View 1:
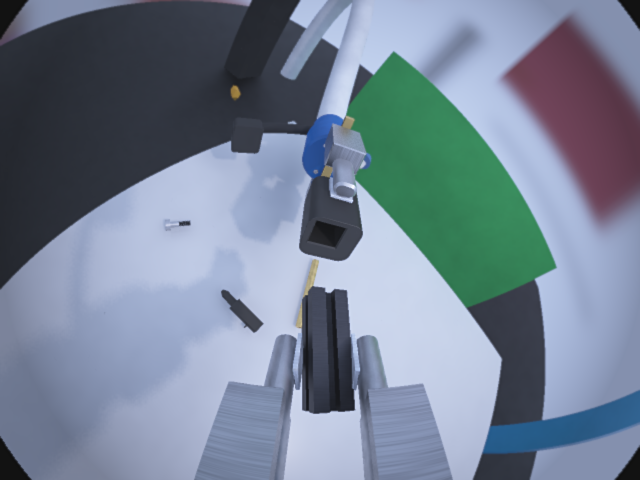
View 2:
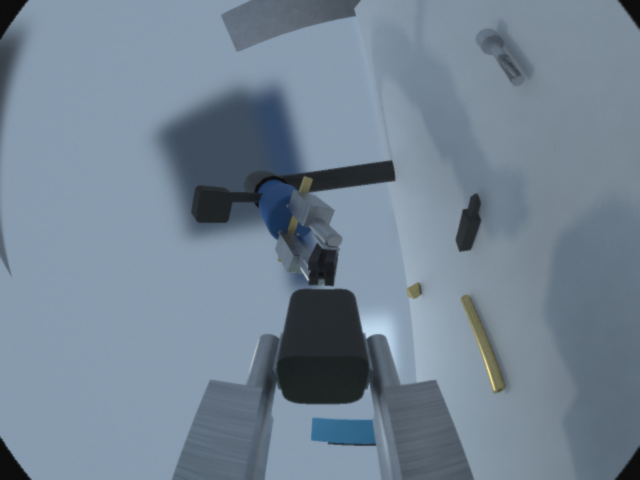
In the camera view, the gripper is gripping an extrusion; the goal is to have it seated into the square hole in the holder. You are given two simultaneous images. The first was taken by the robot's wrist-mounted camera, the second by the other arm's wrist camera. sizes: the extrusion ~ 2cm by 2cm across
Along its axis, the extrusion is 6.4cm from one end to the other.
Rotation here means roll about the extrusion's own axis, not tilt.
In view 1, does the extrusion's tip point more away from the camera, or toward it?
Away
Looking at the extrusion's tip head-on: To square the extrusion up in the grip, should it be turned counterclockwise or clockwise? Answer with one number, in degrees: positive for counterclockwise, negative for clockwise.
-20.3
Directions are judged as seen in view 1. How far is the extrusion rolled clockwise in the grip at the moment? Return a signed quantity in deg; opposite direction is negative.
20.3
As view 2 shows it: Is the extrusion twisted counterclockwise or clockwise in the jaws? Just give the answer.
Counterclockwise
